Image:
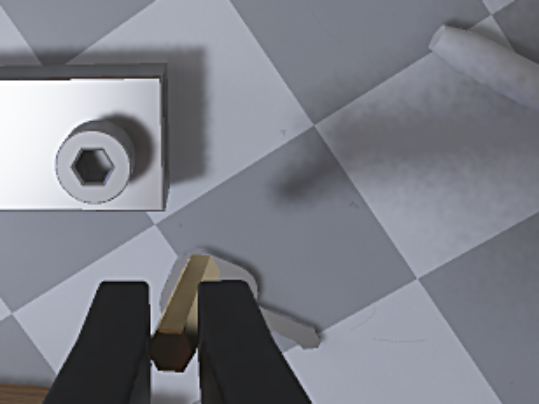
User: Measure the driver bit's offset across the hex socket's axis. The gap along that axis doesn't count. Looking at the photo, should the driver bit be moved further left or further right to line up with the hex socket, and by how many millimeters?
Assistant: Further left, 27.8 mm
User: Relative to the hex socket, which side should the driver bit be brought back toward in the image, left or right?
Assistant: Left
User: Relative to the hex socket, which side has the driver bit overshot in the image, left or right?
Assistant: Right
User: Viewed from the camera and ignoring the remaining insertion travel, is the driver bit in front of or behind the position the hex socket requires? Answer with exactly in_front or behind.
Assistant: behind
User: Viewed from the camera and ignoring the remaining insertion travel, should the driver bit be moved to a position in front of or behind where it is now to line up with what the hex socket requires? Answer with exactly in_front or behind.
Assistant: in_front
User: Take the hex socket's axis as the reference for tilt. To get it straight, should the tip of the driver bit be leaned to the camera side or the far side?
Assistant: Lean it 5° to the camera side.
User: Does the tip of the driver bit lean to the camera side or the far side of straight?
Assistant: It leans to the far side, by 5°.
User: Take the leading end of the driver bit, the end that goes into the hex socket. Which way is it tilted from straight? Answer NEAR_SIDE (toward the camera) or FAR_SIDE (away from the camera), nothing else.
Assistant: FAR_SIDE
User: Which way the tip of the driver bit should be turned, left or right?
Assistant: It should be turned to the left.
